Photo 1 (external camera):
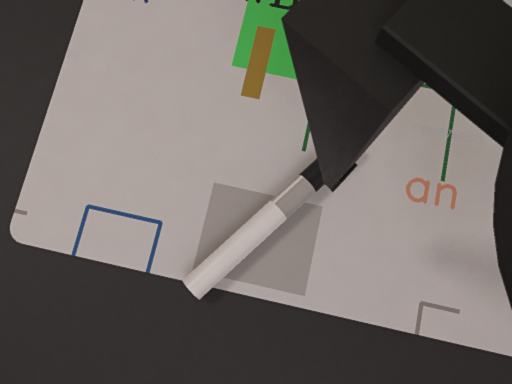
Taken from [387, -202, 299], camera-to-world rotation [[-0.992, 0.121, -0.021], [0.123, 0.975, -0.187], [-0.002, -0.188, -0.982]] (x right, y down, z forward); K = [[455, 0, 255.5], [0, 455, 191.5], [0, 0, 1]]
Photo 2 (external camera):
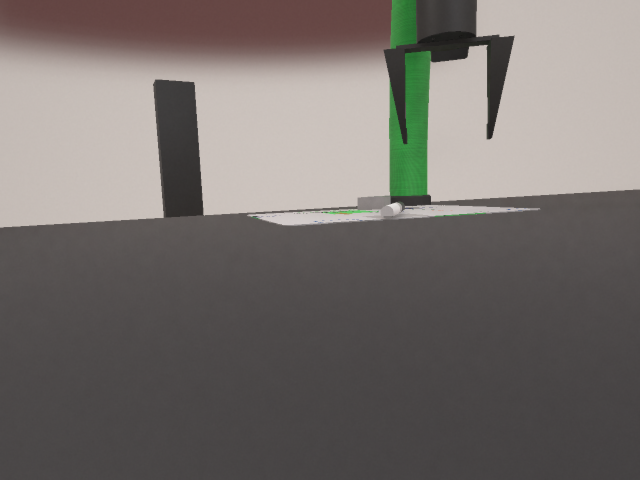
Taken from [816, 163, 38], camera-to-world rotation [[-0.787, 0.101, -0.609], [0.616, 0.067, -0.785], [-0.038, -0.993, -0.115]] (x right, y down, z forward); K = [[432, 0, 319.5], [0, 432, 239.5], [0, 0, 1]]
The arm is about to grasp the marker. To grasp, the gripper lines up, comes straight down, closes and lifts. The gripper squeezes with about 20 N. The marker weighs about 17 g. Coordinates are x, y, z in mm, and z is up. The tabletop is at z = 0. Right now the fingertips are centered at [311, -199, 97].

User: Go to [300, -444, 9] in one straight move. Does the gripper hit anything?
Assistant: Yes.
